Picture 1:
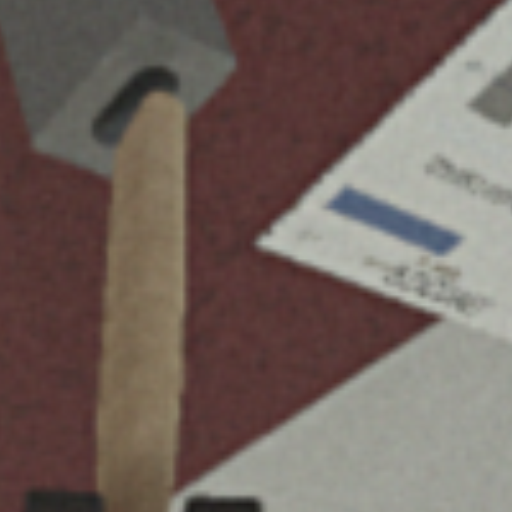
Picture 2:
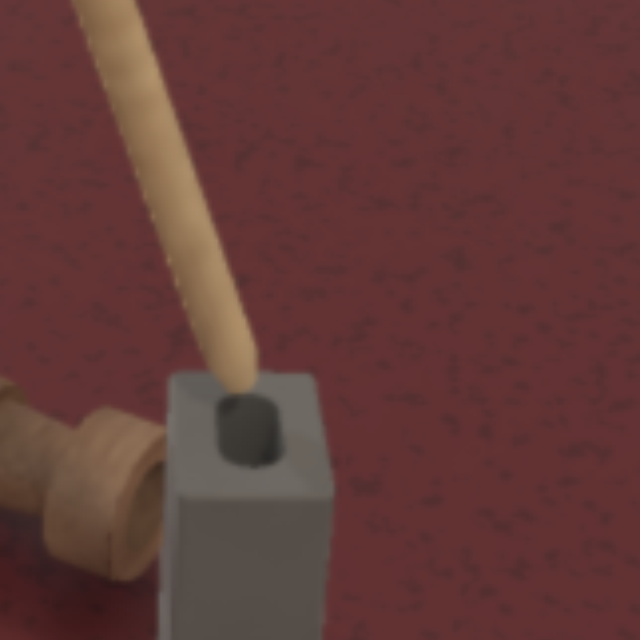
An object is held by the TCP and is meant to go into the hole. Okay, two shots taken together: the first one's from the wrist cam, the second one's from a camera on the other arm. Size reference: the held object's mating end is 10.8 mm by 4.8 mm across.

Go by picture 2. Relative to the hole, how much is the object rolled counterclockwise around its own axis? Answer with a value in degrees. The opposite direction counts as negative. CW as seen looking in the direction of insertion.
9
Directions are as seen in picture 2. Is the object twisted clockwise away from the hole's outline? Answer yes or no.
No
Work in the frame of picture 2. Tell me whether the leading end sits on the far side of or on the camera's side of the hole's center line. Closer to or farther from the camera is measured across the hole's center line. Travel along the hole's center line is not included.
far side
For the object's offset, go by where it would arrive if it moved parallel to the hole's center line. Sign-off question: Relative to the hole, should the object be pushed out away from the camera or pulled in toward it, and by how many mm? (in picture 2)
In toward the camera, 2.6 mm
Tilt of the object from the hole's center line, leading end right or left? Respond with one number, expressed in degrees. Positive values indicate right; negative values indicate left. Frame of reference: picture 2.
19
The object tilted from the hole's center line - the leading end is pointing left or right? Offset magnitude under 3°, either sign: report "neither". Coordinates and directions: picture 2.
right
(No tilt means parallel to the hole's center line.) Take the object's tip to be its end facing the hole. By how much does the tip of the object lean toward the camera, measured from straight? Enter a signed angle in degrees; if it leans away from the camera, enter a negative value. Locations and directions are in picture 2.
-2°
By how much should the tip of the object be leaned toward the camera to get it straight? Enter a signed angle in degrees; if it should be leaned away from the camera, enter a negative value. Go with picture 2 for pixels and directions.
2°
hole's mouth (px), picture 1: (134, 107)
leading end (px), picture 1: (150, 115)
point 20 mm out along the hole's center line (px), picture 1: (179, 242)
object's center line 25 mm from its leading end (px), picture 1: (144, 260)
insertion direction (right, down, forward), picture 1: [-0.24, -0.85, 0.47]
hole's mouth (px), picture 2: (249, 429)
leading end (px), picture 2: (236, 374)
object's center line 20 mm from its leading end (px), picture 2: (174, 201)
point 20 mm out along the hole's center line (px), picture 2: (261, 248)
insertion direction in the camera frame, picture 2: [-0.05, 0.90, 0.44]
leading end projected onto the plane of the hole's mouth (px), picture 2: (234, 413)
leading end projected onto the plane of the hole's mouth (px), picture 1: (141, 86)
